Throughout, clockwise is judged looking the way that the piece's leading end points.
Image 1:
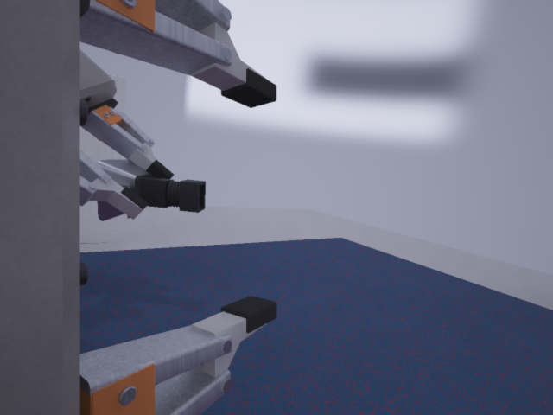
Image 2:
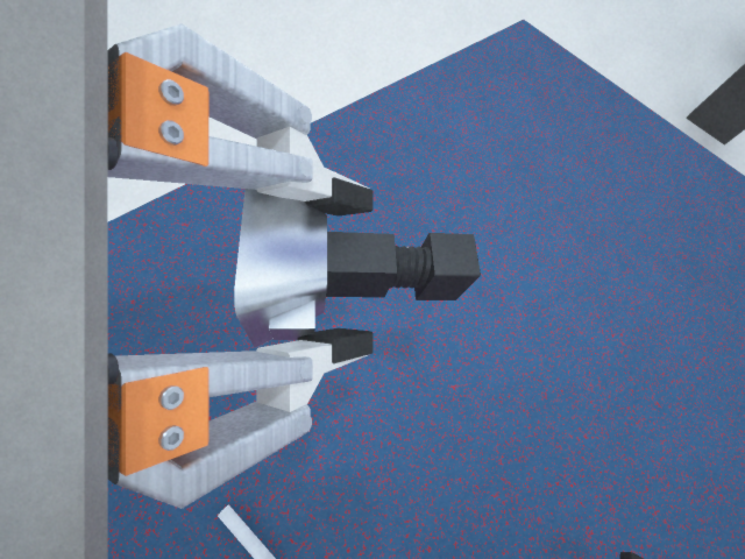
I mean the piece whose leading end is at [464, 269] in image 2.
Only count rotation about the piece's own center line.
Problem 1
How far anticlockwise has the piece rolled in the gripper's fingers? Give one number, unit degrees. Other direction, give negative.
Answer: 23
